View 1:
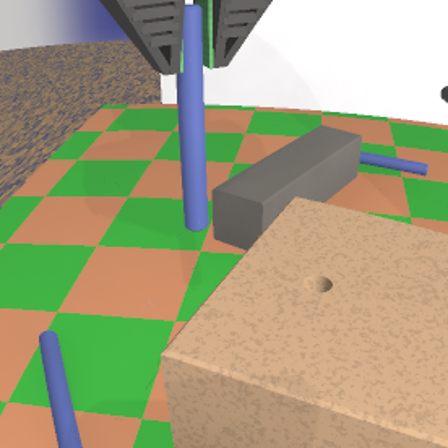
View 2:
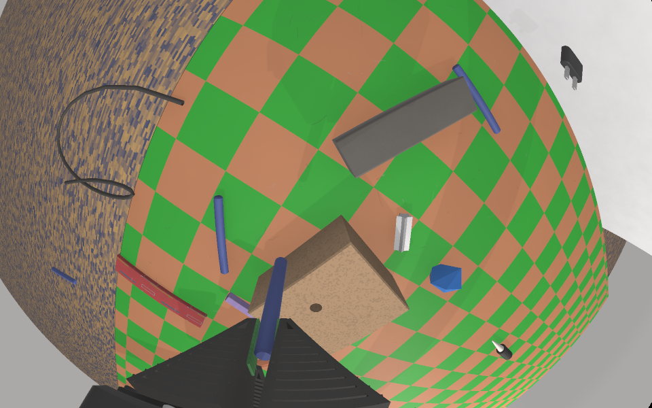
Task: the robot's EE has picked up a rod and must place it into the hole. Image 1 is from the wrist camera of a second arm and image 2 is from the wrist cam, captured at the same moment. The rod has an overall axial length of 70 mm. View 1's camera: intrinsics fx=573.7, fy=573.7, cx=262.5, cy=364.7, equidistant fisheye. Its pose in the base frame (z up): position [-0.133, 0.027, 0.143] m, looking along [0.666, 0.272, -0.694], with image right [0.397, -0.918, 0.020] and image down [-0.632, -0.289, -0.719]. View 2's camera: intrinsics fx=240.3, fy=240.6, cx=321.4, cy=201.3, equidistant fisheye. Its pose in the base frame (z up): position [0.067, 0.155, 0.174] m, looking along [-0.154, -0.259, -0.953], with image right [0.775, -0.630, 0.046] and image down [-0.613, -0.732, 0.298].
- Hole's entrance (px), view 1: [317, 283]
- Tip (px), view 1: [196, 227]
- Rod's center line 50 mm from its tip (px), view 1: [189, 73]
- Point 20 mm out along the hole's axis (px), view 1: [323, 222]
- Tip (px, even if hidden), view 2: [281, 261]
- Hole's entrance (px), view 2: [315, 307]
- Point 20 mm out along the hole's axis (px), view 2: [316, 328]
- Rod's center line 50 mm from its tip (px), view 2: [270, 320]
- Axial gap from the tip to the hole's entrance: 3 mm
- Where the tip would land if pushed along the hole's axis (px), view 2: [281, 259]
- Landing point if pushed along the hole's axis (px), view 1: [197, 234]
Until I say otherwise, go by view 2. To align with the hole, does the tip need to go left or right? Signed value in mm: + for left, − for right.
-24
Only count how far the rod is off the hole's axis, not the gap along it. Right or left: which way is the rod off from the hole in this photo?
It's off to the left.
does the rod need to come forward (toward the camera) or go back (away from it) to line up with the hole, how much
back, 38 mm
